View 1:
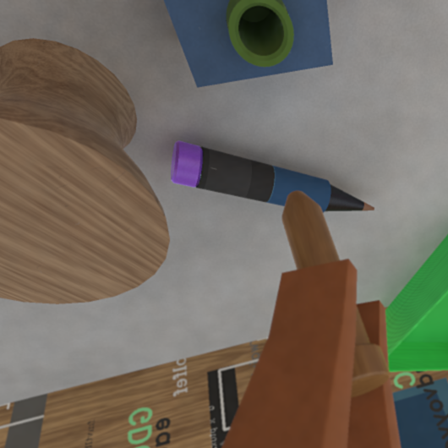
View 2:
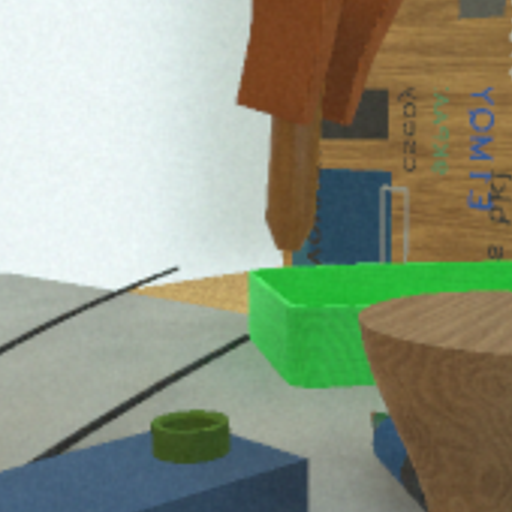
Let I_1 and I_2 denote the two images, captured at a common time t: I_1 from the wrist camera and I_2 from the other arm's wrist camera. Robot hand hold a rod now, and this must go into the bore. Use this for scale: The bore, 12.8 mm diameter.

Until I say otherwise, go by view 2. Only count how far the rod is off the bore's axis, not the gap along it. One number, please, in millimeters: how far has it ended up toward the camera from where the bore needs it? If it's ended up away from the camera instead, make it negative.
-17 mm

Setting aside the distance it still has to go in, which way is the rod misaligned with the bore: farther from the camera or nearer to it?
Farther

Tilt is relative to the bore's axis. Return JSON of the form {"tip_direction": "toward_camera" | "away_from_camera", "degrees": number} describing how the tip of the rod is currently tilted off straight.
{"tip_direction": "toward_camera", "degrees": 7}

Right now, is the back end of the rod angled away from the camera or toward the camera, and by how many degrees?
Away from the camera, 7 degrees

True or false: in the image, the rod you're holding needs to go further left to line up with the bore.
True

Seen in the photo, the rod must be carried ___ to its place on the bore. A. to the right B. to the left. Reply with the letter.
B

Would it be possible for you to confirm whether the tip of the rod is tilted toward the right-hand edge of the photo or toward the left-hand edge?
It is tilted toward the left-hand edge.
